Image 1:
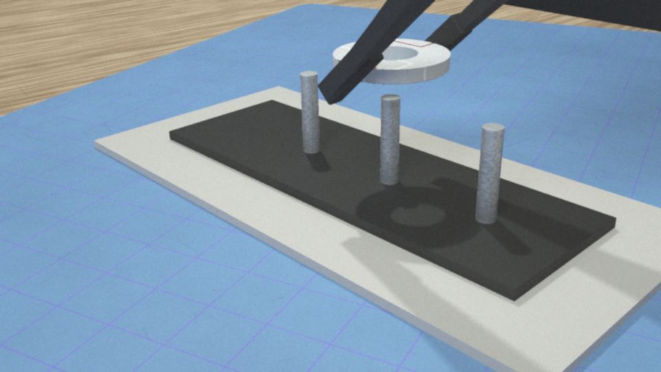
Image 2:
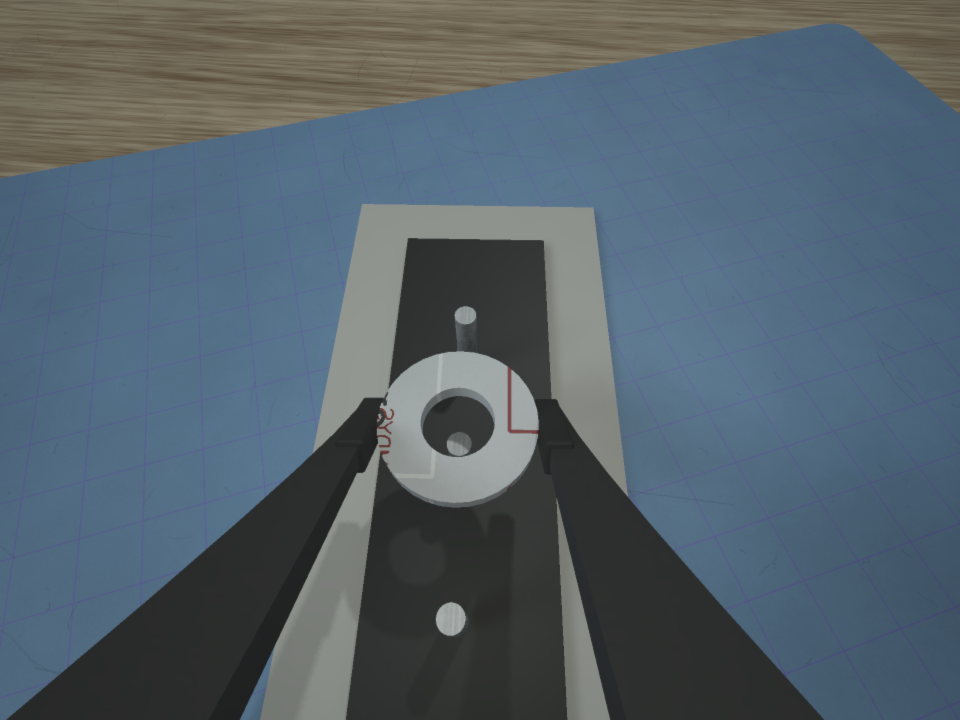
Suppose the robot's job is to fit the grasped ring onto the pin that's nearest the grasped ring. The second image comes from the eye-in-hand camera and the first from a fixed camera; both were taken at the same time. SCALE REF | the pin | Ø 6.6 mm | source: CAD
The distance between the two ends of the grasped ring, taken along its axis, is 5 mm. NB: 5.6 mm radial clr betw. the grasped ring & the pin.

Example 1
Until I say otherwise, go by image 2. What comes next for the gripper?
It's lined up and straight, so slide it straight on.
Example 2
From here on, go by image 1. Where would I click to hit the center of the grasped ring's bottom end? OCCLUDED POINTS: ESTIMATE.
(391, 67)
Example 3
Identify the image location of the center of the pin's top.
(390, 97)
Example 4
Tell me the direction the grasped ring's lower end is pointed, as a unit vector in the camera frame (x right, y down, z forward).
[0.02, 0.90, 0.43]
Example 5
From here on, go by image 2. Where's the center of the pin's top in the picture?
(459, 443)
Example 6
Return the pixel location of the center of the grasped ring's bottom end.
(458, 428)
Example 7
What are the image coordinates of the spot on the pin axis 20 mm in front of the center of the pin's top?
(455, 413)
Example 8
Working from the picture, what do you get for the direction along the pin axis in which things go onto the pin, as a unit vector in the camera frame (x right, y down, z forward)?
[0.00, 0.49, 0.87]
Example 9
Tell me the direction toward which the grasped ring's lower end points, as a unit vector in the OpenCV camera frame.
[0.00, 0.49, 0.87]
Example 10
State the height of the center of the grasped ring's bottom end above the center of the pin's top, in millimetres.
10.3 mm
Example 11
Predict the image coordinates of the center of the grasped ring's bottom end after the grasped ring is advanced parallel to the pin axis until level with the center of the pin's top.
(460, 443)
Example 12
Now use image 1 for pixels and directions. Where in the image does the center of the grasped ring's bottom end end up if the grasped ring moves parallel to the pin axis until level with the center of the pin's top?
(390, 96)
